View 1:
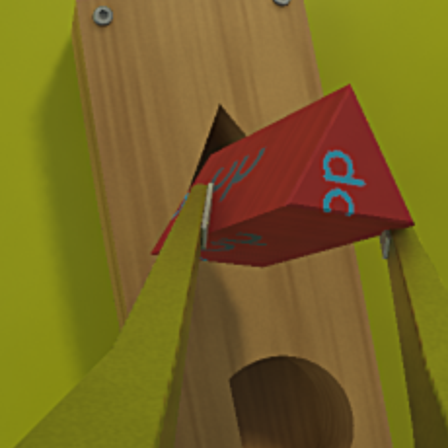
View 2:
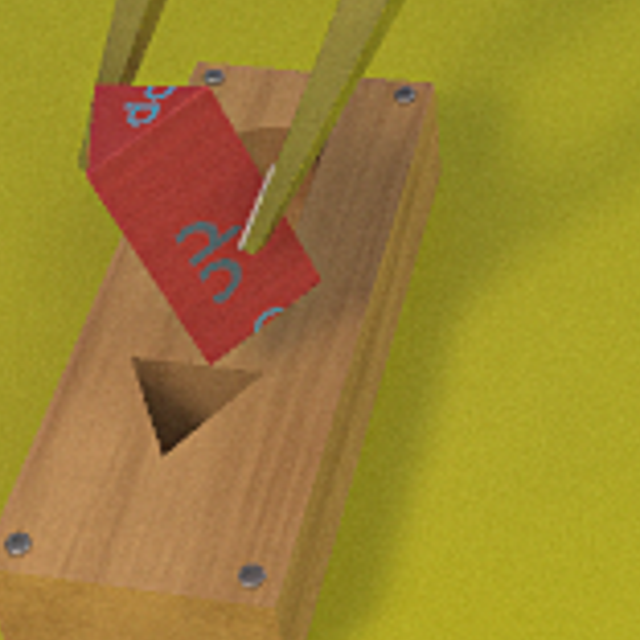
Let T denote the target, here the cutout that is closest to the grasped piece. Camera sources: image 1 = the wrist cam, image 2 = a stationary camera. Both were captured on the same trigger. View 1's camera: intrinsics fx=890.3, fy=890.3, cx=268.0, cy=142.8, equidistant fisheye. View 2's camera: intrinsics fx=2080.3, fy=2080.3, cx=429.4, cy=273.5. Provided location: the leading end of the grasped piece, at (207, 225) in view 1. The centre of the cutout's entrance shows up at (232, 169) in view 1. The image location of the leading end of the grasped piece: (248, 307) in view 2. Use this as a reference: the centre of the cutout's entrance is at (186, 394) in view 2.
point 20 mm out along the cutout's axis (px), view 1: (253, 153)
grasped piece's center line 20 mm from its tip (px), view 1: (257, 206)
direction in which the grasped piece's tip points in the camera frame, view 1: [-0.53, 0.26, 0.81]
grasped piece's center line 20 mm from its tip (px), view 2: (203, 233)
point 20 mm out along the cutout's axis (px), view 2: (171, 322)
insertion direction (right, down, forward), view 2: [0.05, 0.70, 0.71]
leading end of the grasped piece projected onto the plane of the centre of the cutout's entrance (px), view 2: (256, 353)
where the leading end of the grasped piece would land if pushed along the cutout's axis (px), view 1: (197, 231)
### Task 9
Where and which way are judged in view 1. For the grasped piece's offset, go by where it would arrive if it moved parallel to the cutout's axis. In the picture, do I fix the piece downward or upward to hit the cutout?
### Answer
Fix it upward in the picture.
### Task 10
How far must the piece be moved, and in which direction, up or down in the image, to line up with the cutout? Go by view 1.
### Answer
14.2 mm up
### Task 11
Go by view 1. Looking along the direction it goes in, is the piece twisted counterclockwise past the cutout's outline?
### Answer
No.
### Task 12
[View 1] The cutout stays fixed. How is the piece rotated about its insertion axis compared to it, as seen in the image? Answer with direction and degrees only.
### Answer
clockwise 14 degrees
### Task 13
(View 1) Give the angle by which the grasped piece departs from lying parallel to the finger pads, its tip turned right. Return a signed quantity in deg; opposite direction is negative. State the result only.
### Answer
-30
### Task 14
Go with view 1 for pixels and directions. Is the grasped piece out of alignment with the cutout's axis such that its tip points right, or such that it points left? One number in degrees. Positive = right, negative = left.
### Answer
-17
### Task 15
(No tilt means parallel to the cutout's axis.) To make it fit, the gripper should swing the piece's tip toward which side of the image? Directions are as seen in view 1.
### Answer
Right
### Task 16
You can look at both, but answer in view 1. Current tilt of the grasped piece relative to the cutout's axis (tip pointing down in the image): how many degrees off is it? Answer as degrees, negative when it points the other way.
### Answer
+5
